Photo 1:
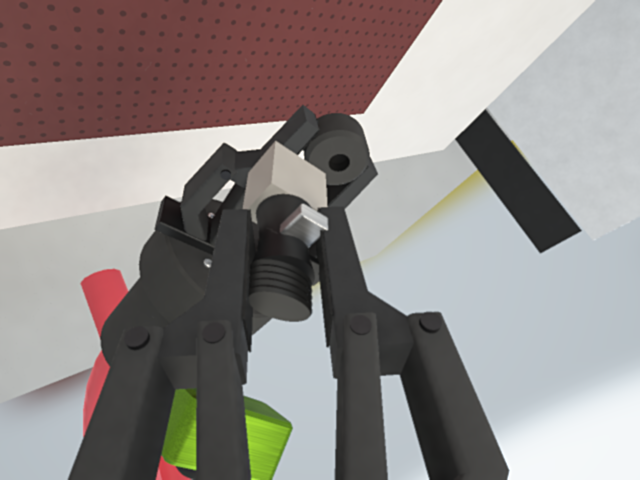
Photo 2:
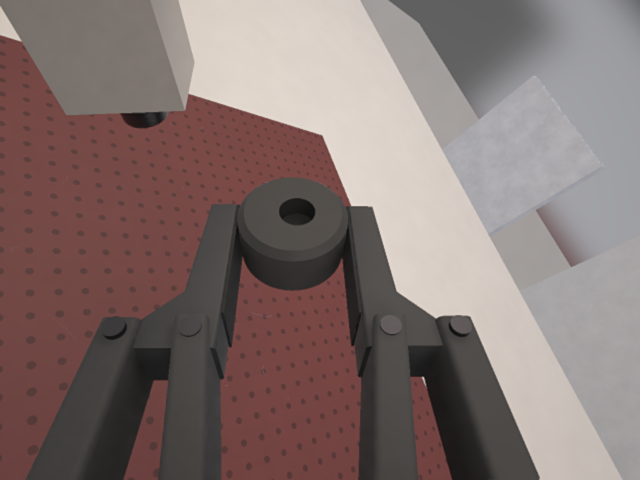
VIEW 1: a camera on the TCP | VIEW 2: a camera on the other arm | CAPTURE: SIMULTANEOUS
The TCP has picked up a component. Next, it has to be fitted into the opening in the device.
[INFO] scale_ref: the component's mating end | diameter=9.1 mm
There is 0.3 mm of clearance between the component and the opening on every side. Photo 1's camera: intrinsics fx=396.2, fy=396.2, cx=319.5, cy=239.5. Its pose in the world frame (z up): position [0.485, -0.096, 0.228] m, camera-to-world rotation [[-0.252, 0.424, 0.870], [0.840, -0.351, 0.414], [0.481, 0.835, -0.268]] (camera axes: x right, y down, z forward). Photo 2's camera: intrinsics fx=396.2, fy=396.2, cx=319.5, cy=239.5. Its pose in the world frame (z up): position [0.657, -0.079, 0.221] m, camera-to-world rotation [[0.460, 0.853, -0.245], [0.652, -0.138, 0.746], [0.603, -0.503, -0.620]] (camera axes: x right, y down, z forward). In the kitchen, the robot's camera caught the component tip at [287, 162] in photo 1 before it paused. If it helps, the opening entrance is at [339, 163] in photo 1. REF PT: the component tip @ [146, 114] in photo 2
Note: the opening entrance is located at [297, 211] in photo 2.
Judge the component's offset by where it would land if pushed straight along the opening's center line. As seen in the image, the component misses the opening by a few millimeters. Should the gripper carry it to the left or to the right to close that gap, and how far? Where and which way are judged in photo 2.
To the right, 30.4 mm
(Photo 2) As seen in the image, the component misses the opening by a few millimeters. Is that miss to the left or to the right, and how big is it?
To the left, 30.4 mm
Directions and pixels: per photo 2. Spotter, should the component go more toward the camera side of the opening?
Yes
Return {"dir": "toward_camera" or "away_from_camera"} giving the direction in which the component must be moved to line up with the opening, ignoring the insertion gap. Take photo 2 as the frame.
{"dir": "toward_camera"}
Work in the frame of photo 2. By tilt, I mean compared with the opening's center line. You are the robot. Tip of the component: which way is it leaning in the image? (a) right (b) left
a
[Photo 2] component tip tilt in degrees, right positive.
3
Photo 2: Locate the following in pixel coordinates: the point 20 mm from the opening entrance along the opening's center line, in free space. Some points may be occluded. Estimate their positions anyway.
[298, 151]
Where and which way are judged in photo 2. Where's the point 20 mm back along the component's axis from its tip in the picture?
[104, 12]
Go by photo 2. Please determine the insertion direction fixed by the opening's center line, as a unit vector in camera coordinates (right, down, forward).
[-0.06, 0.61, 0.79]
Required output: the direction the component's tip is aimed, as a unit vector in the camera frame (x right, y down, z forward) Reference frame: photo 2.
[-0.01, 0.58, 0.81]
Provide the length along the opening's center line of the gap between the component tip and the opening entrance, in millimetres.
27.7 mm
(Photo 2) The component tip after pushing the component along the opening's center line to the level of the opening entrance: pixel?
[176, 206]
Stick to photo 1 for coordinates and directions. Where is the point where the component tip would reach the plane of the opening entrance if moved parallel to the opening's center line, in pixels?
[285, 121]
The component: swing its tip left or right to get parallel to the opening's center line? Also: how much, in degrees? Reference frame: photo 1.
Left, 3 deg
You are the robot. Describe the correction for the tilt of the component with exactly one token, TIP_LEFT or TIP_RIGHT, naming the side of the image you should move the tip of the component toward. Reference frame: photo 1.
TIP_LEFT
